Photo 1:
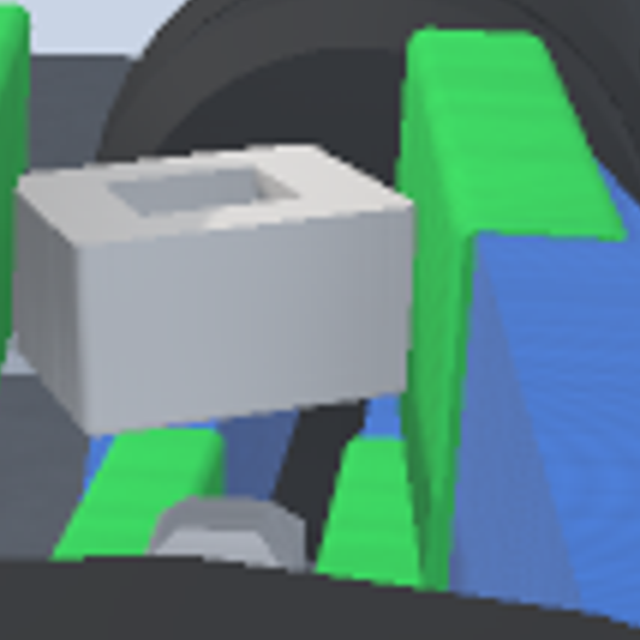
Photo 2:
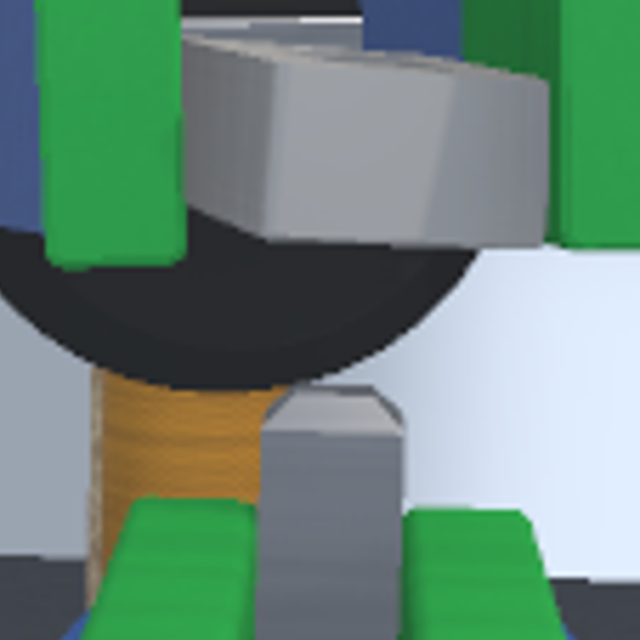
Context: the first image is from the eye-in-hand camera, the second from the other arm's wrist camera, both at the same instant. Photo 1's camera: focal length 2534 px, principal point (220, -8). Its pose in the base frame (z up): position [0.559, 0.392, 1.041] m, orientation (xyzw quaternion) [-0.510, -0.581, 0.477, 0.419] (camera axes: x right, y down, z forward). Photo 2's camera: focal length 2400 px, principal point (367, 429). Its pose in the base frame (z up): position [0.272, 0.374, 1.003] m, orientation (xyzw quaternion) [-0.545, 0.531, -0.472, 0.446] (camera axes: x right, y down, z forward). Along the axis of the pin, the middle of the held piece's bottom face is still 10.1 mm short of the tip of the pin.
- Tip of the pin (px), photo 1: (222, 514)
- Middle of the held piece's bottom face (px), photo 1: (210, 368)
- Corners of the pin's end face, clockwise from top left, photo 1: (188, 496), (267, 500), (258, 532), (176, 528)
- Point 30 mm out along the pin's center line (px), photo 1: (224, 9)
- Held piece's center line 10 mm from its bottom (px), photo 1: (200, 194)
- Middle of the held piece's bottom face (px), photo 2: (346, 222)
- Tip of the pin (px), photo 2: (335, 389)
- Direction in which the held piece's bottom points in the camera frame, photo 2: [-0.10, 0.97, 0.20]
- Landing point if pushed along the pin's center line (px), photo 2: (340, 381)
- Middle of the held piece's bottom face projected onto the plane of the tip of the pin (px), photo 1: (209, 538)

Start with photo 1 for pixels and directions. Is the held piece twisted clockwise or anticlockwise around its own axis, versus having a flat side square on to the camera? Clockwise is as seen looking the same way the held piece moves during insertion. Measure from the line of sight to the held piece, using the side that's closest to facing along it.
Anticlockwise

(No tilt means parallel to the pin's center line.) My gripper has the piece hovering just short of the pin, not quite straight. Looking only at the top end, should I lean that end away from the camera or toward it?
Toward the camera.

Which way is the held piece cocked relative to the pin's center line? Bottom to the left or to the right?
Right

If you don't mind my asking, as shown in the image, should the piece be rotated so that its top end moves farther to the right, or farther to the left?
Its top end should move 3° farther to the right.

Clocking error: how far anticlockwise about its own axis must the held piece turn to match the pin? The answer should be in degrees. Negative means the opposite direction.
-24

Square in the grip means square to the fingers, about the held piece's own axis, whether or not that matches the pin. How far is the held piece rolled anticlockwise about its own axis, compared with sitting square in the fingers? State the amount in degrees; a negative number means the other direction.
17

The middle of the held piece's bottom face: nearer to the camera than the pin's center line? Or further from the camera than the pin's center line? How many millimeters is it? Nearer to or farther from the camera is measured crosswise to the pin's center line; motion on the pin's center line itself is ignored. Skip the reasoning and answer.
3.6 mm nearer

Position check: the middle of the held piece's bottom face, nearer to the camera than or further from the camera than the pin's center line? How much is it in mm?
3.6 mm nearer
